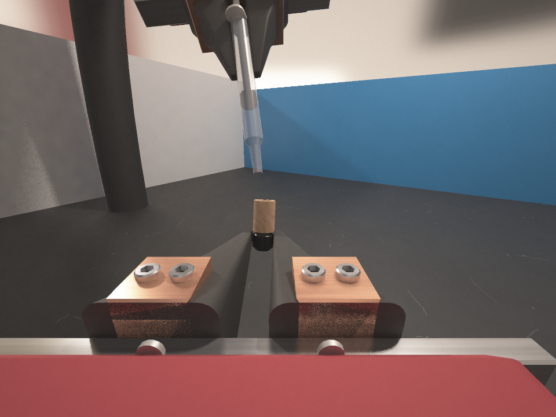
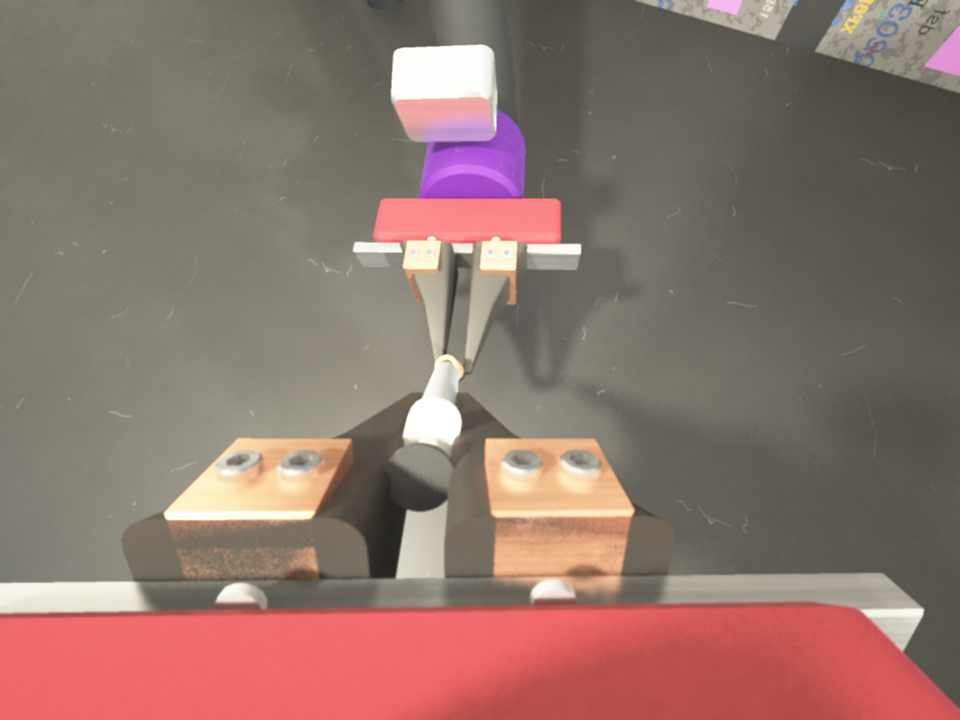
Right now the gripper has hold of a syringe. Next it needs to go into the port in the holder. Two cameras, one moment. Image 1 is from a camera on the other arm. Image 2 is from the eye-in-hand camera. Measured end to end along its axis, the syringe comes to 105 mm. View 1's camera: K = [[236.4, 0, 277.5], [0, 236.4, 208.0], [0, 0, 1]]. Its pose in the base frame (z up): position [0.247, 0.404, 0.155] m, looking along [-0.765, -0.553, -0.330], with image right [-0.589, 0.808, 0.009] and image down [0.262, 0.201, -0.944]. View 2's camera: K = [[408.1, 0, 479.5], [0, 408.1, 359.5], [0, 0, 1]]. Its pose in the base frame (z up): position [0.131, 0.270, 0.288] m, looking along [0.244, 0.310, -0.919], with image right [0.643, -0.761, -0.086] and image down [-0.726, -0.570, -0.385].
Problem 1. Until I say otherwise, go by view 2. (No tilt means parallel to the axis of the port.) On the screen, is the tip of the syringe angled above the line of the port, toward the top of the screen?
Yes
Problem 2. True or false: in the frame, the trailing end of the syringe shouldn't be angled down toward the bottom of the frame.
True
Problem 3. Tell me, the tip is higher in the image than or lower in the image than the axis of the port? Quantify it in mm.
lower, 1.8 mm
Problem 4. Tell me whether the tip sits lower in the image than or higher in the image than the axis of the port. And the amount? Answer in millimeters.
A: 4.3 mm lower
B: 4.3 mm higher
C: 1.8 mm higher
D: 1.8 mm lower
D
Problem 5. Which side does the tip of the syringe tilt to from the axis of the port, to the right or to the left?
left
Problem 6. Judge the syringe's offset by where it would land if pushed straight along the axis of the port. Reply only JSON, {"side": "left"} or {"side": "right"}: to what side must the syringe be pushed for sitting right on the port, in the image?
{"side": "left"}
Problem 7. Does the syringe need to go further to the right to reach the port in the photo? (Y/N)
N
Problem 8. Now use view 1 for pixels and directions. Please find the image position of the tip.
(258, 173)
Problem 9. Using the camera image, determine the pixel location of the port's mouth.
(264, 199)
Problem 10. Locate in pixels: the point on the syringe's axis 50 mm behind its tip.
(246, 83)
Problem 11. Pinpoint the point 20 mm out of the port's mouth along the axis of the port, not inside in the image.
(266, 157)
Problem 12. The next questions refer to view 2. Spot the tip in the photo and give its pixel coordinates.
(448, 366)
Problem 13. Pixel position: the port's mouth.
(446, 366)
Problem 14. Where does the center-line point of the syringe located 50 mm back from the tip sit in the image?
(440, 395)
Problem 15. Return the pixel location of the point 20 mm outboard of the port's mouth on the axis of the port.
(435, 359)
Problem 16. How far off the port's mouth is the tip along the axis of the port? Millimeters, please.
12.3 mm
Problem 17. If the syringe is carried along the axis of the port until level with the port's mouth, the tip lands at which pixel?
(454, 370)
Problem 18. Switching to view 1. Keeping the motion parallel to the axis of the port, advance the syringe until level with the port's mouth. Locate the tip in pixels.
(257, 199)
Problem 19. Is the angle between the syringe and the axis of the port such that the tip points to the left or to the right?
right
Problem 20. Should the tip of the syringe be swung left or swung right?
It should be swung left.
